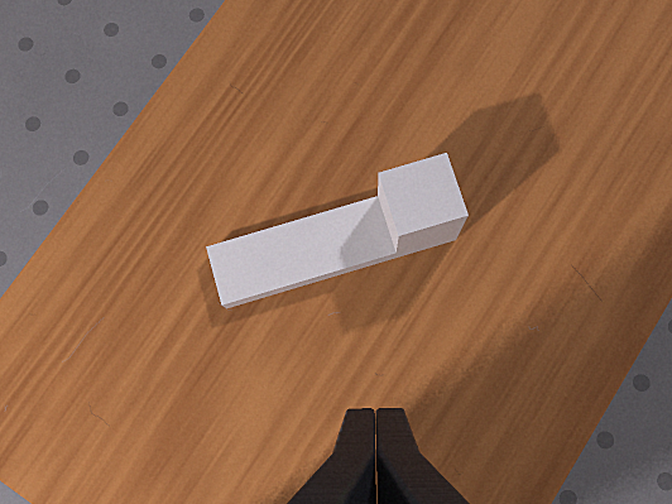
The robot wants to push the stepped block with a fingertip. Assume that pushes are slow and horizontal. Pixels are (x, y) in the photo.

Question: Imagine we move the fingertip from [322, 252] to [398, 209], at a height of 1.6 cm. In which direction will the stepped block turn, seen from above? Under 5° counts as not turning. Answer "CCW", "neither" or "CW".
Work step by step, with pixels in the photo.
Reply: In the photo, it goes mostly right.
The center of mass is at [369, 227].
The push's line passes through the center of mass.
Pushing right, through the center of mass, slides it with almost no turn.
Answer: neither
